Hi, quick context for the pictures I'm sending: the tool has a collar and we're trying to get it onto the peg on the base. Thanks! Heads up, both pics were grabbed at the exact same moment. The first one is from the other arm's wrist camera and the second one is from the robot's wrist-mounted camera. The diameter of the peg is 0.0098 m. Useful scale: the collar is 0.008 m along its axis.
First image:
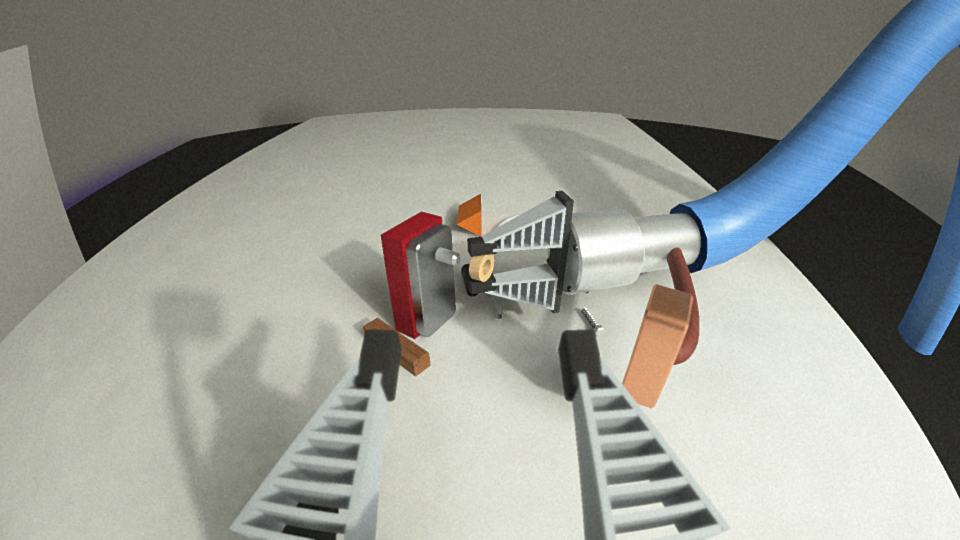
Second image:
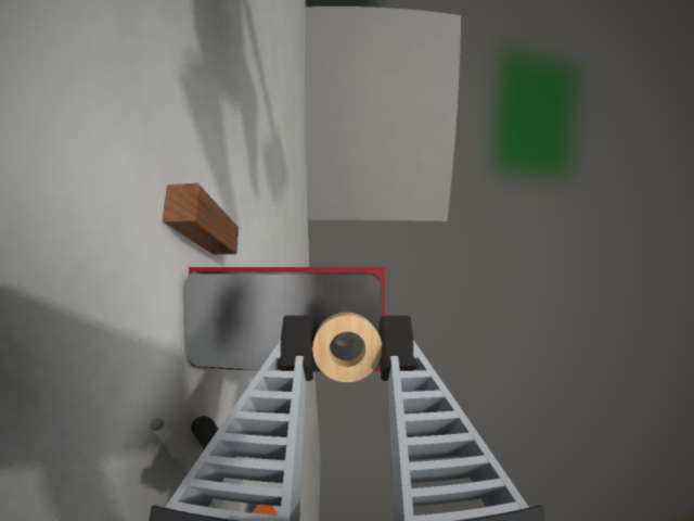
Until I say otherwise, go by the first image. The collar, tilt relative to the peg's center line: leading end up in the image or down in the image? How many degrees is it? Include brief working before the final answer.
Leading end at [476, 264]
10 mm back along its center line: [489, 267]
If it were straight, that would be at [489, 268]
The difference has a component of 0.4 px up in the image
At about 1.47 px/mm, that's 0.4 / 1.47 = 0.3 mm
Its tail end leans asin(0.3 / 10) = 2° that way, so its leading end points down in the image
Answer: 2 degrees down
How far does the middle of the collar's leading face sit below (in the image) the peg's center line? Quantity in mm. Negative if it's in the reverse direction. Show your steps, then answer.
Leading end at [476, 264], peg at [458, 260]
Gap along the axis ≈ 14.9 mm
Pushed straight on, it lands at [459, 258]
Its miss has a component of 1.4 px up in the image
Scale that way ≈ 1.41 px/mm
Offset = 1.4 / 1.41 = 1.0 mm
Answer: -1.0
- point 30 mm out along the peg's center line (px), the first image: [495, 271]
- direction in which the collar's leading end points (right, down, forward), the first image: [-0.85, -0.25, 0.46]
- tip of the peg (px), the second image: [344, 333]
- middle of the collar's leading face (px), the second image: [346, 344]
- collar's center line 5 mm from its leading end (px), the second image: [347, 347]
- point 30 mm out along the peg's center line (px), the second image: [345, 351]
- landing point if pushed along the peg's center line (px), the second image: [345, 336]
